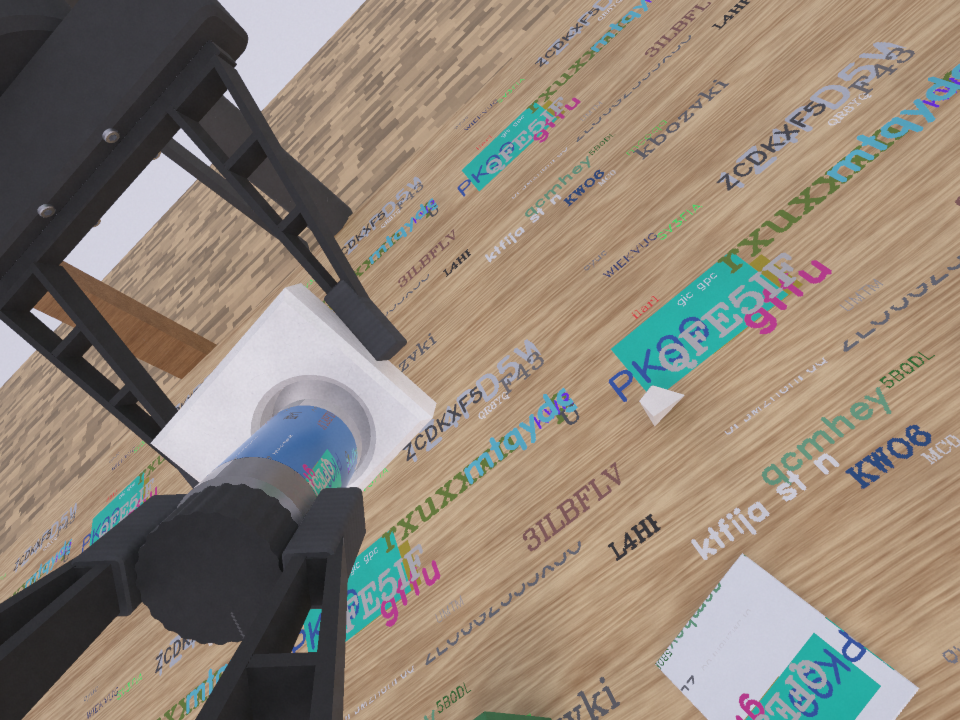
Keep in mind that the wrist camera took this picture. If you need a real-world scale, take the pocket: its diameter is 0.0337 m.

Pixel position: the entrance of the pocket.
(313, 435)
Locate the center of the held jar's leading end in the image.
(316, 442)
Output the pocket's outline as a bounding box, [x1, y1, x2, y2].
[257, 381, 369, 487]
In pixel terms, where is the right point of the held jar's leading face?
(356, 442)
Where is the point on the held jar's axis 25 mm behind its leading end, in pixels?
(289, 476)
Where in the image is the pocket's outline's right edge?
(369, 435)
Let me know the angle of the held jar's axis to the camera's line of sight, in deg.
25 degrees
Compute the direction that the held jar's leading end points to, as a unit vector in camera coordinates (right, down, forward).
[0.00, -0.21, 0.98]
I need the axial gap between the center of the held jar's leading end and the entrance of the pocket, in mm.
5 mm
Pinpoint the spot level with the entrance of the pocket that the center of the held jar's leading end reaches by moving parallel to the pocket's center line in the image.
(320, 436)
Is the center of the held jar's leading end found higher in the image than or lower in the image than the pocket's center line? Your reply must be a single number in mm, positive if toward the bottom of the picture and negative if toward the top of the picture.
0
